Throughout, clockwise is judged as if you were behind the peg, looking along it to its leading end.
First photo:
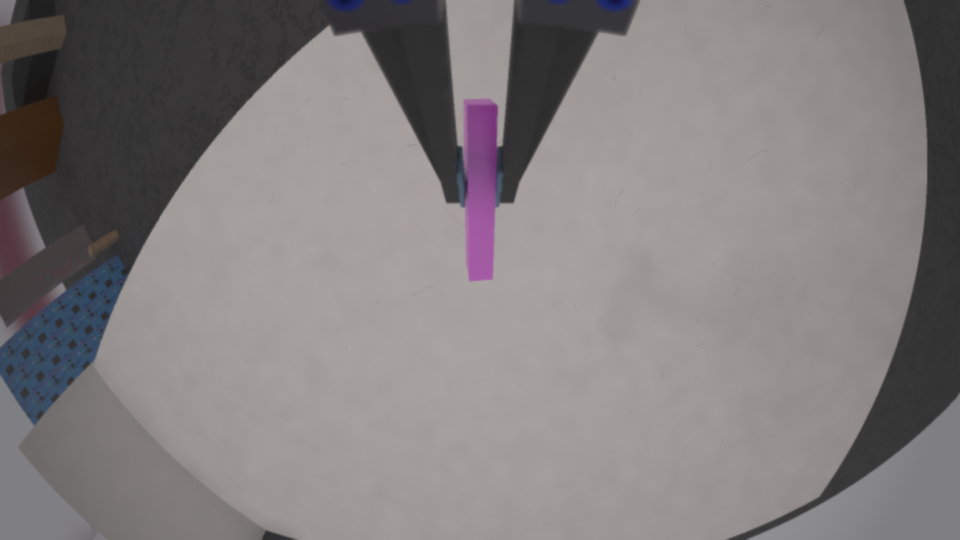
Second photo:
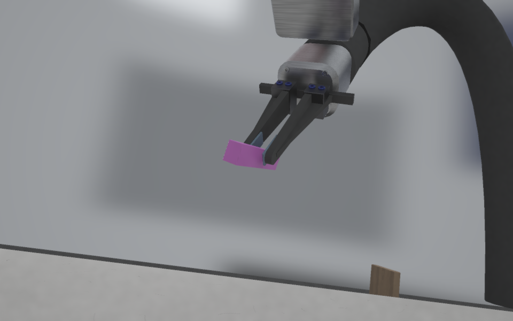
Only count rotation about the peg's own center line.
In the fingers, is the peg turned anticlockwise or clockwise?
anticlockwise
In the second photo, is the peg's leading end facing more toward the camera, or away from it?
toward
